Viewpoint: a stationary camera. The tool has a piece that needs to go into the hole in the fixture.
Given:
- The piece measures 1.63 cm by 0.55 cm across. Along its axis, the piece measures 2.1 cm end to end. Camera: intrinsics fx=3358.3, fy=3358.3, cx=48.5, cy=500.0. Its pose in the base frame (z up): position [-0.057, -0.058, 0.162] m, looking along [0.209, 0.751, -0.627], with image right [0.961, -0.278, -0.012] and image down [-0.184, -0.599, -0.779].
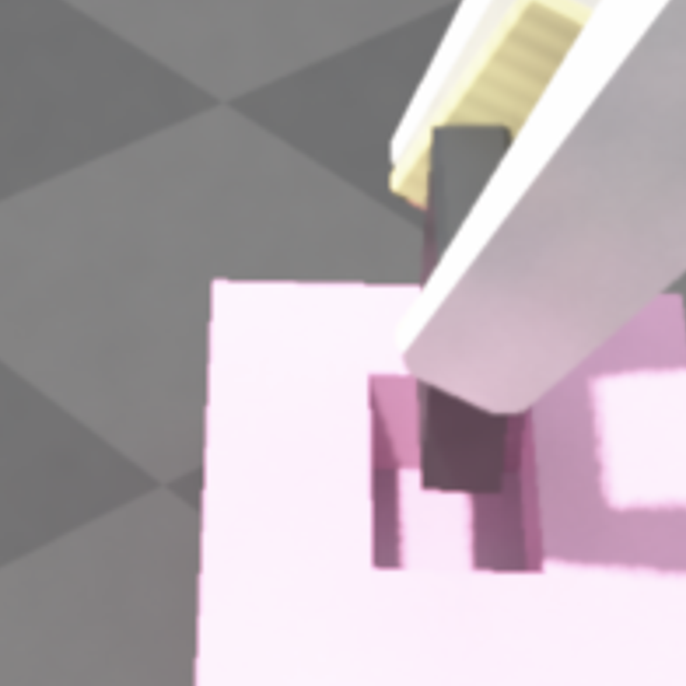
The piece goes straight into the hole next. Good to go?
Yes. It's lined up and straight, so push it straight in.
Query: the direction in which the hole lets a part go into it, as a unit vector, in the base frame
[0.00, 0.00, -1.00]
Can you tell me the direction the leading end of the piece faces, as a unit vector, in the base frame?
[0.00, 0.00, -1.00]
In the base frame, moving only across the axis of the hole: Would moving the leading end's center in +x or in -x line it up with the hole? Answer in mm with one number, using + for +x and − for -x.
0
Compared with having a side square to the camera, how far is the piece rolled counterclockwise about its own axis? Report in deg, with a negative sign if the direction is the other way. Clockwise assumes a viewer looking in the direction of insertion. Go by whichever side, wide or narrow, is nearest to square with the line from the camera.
5
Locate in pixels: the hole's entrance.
(453, 469)
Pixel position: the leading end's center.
(456, 427)
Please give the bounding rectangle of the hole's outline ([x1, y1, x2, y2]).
[367, 372, 545, 574]
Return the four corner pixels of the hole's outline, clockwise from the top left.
(367, 372), (529, 377), (545, 574), (371, 569)
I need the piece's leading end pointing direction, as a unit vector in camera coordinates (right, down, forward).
[0.01, 0.78, 0.63]
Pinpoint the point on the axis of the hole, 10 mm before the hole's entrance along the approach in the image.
(462, 357)
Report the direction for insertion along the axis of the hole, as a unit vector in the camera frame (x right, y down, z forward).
[0.01, 0.78, 0.63]
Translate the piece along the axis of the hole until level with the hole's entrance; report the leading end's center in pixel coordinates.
(453, 469)
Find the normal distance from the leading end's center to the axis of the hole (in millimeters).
0
